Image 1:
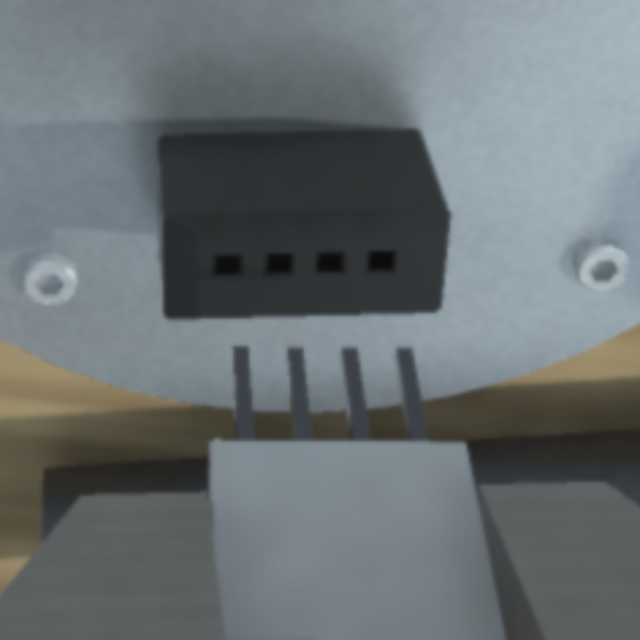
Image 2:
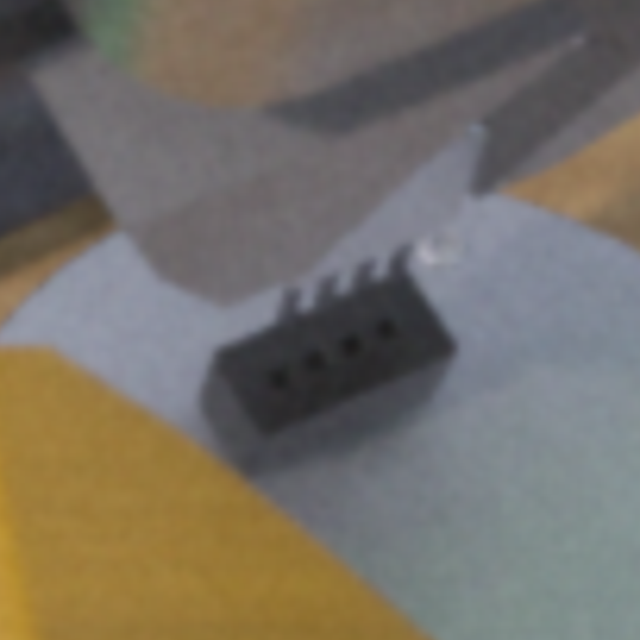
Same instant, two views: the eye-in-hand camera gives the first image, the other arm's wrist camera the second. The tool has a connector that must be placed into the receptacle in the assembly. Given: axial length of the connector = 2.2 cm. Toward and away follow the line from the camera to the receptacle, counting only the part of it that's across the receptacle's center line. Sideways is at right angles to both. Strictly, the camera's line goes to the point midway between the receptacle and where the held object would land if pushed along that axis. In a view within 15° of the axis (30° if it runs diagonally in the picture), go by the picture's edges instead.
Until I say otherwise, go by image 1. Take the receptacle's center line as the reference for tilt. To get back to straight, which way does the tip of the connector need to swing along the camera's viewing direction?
Away from the camera
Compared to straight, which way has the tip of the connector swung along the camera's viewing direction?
Toward the camera
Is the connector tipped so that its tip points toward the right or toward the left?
Its tip points toward the right.
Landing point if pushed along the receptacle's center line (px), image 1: (307, 282)
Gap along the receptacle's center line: 7.2 mm
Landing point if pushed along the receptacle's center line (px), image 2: (323, 337)
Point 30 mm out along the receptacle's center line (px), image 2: (410, 178)
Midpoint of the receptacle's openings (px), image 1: (304, 264)
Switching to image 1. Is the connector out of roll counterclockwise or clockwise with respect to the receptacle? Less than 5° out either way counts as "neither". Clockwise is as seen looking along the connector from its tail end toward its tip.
neither
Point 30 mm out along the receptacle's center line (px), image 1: (378, 624)
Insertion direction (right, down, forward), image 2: [0.03, 0.50, 0.86]
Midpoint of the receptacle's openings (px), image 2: (335, 351)
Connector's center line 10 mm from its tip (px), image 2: (360, 230)
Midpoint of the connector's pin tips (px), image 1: (321, 352)
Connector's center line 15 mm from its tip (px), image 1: (344, 551)
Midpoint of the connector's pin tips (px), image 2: (339, 299)
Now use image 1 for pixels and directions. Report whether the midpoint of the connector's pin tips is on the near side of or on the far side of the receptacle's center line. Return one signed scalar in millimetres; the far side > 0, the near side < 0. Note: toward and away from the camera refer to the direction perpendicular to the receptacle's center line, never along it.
+1.5
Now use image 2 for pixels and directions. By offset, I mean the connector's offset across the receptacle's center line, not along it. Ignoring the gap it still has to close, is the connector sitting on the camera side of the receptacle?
No
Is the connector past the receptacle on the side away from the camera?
Yes
